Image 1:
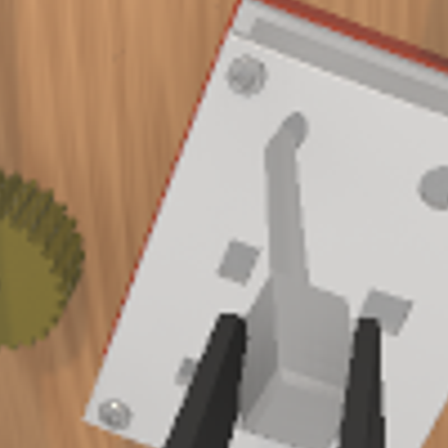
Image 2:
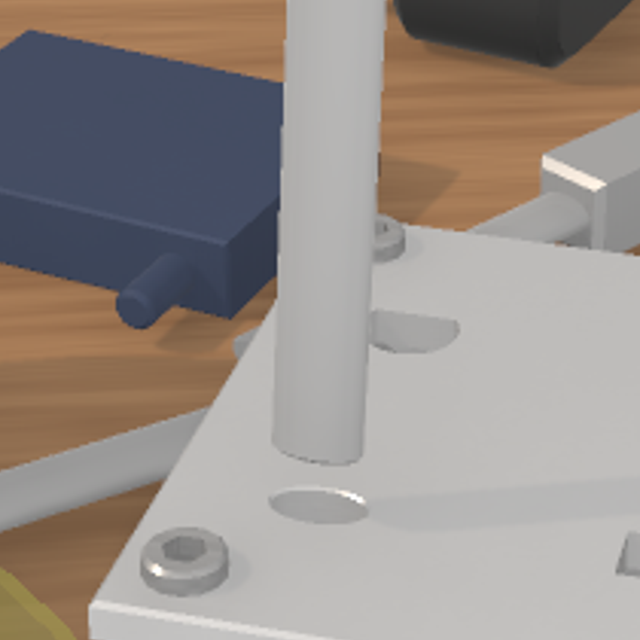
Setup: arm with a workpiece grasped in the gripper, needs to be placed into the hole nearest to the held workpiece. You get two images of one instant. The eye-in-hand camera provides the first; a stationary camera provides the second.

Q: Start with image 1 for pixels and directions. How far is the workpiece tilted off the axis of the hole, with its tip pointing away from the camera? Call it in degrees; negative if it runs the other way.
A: -2
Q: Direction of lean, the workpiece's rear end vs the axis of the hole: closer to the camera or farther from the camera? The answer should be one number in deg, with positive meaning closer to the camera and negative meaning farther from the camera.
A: -2
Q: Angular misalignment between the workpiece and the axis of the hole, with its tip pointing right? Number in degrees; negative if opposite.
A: -7
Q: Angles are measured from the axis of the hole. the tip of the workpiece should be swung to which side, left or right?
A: right
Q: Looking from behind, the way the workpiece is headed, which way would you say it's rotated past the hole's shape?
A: Clockwise.
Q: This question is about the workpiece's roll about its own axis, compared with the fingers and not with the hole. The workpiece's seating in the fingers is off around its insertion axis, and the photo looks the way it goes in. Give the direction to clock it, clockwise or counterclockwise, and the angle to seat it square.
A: counterclockwise, 30°
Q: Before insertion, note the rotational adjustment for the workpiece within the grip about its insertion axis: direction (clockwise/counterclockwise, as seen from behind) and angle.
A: Counterclockwise, 30°
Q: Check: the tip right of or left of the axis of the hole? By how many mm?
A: left, 1.7 mm
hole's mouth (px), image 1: [292, 133]
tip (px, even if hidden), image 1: [279, 145]
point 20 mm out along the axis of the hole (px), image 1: [283, 183]
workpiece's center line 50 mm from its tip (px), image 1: [292, 319]
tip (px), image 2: [317, 453]
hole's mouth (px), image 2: [319, 505]
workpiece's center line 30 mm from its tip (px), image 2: [333, 73]
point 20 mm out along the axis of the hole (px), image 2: [318, 277]
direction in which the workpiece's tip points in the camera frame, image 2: [-0.07, 0.93, 0.37]
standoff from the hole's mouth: 5.9 mm
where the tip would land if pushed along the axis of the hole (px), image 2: [317, 517]
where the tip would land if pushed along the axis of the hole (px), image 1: [282, 131]
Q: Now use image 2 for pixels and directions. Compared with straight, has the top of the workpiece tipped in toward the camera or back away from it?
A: It has tipped 6 degrees back away from the camera.
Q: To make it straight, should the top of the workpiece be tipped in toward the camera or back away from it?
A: It should be tipped 6 degrees in toward the camera.
